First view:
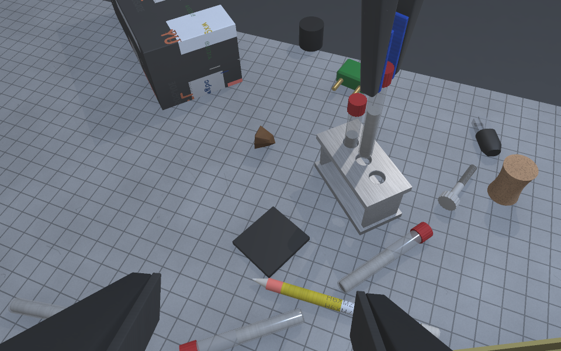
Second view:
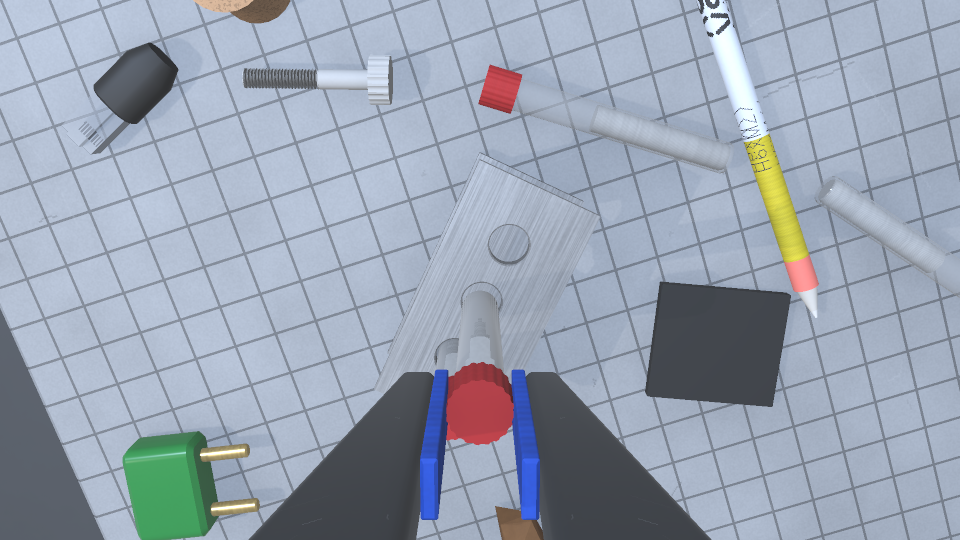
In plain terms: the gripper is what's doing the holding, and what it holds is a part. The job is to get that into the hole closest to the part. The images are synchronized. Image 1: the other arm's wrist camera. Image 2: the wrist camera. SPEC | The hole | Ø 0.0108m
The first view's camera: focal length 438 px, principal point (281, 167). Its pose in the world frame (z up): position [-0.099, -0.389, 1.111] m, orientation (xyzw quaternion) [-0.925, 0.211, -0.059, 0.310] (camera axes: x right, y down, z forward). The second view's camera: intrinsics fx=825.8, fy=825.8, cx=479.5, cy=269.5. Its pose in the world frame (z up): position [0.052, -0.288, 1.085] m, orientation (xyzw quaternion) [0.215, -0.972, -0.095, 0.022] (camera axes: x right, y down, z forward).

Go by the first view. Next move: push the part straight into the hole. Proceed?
Yes. It's lined up and straight, so slide it straight in.

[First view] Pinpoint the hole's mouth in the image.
(363, 159)

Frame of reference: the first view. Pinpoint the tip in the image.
(365, 153)

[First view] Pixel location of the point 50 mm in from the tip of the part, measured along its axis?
(376, 101)

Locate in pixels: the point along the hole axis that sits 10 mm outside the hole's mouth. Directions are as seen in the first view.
(365, 150)

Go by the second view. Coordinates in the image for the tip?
(480, 307)

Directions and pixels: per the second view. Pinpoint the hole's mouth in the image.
(481, 302)

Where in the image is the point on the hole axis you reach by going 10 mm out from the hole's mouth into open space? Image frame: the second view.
(481, 311)

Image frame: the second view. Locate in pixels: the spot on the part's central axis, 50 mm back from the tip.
(480, 365)

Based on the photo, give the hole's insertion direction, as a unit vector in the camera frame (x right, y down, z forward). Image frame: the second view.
[0.00, -0.19, 0.98]

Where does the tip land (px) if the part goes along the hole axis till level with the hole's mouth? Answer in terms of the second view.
(479, 302)

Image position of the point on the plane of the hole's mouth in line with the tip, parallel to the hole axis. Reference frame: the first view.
(363, 158)
